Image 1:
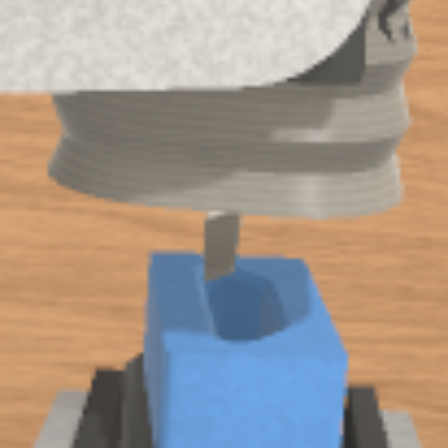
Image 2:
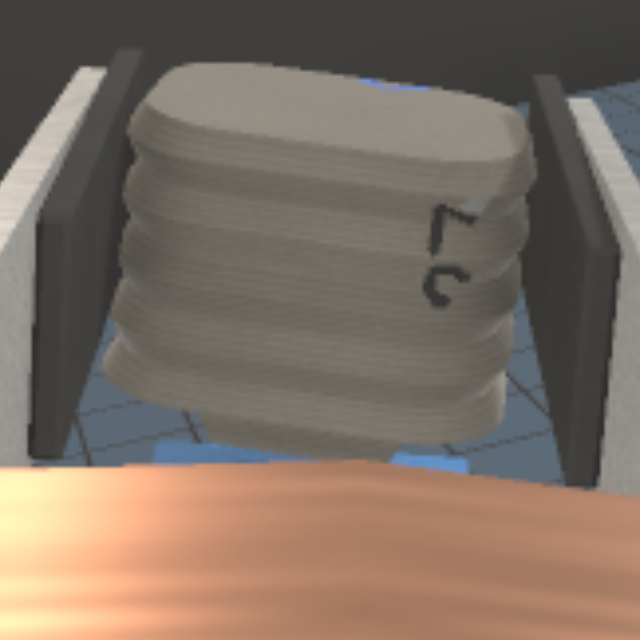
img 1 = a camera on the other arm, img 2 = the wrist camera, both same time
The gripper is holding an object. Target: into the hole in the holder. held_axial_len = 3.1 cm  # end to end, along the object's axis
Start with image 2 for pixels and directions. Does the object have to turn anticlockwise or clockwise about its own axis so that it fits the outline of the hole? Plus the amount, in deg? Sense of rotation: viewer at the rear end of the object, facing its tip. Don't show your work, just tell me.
7° anticlockwise
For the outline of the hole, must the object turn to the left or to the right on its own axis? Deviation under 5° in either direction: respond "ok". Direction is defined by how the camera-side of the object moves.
Right
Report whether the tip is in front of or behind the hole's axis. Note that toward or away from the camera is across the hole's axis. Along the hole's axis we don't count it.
In front
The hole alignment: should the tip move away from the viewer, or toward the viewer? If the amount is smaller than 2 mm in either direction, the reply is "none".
none
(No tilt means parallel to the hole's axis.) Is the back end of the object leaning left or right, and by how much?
Right, 3°
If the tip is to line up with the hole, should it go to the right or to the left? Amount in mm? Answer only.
1 mm right
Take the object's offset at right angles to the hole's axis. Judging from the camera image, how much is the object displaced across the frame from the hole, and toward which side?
1 mm toward the left
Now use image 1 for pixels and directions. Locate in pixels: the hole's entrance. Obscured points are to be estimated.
[241, 301]
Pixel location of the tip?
[222, 252]
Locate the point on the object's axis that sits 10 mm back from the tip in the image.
[233, 120]
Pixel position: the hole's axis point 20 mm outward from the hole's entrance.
[261, 31]
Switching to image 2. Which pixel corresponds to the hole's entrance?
[310, 480]
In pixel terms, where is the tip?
[298, 451]
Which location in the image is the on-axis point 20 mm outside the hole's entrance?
[325, 261]
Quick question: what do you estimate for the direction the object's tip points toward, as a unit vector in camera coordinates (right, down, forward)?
[-0.12, 0.98, 0.15]
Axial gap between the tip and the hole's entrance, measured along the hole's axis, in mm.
3 mm
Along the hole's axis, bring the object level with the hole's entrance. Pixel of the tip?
[296, 487]
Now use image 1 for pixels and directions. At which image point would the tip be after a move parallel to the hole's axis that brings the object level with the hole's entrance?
[219, 295]
